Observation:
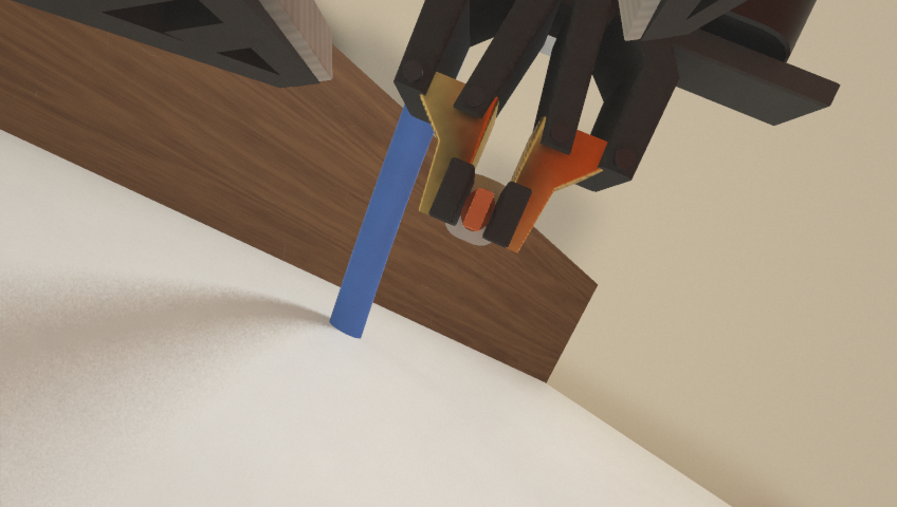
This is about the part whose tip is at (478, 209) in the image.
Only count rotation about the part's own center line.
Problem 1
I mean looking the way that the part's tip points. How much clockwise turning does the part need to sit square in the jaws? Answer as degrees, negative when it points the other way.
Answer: 0
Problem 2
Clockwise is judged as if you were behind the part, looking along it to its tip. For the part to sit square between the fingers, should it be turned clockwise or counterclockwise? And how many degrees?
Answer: 0 degrees
